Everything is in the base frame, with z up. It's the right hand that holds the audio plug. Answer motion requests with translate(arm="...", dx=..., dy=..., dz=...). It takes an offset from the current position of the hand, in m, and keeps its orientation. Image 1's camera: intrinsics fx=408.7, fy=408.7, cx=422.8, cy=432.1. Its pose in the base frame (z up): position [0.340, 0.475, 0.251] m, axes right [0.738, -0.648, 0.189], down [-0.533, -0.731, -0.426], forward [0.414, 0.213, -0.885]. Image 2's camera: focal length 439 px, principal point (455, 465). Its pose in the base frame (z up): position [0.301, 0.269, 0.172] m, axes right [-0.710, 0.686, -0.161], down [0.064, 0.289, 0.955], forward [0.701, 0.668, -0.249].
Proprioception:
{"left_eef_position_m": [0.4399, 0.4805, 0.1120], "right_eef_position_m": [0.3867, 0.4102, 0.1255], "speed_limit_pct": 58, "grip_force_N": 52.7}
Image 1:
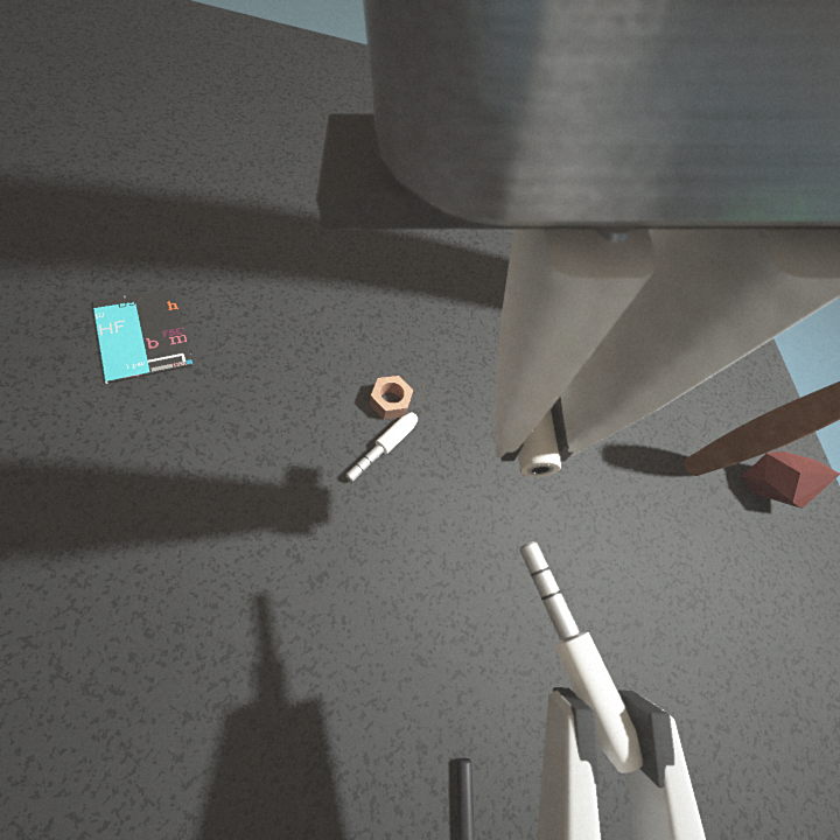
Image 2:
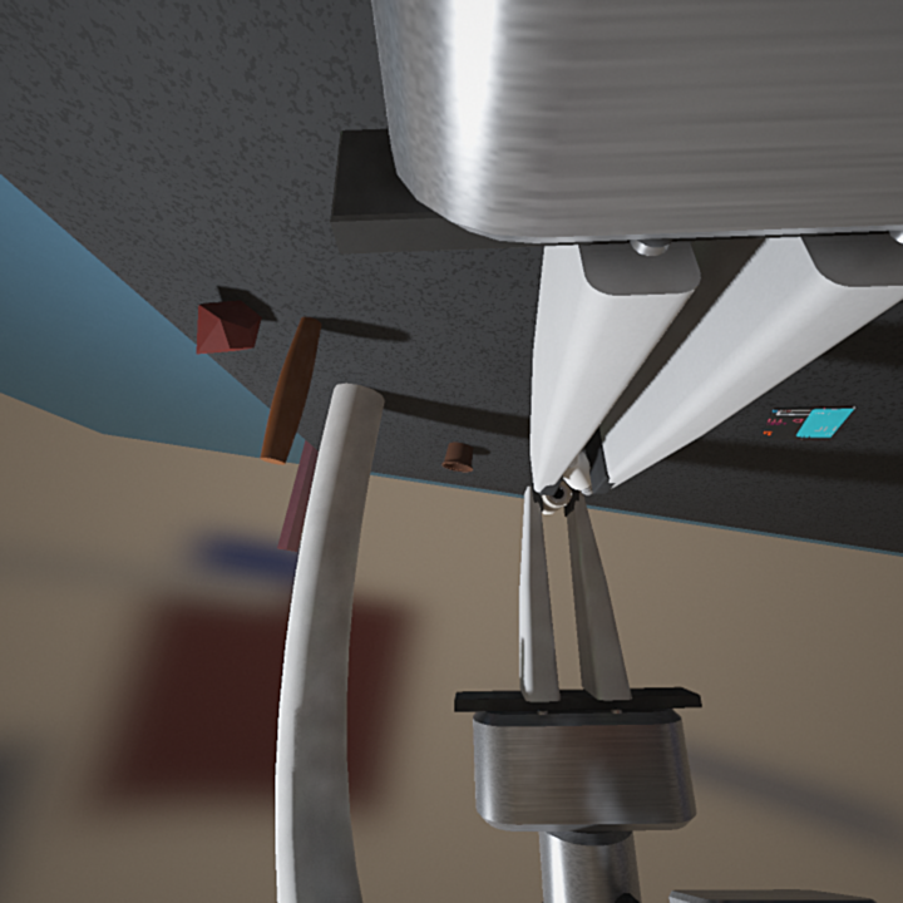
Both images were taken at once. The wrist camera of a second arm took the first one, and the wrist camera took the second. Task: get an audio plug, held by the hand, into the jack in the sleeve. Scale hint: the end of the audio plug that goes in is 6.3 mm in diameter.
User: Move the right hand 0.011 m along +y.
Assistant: translate(arm="right", dx=0.0000, dy=0.0110, dz=0.0000)
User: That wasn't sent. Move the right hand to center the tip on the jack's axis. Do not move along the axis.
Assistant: translate(arm="right", dx=0.0071, dy=-0.0063, dz=-0.0008)
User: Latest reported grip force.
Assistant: 52.7 N
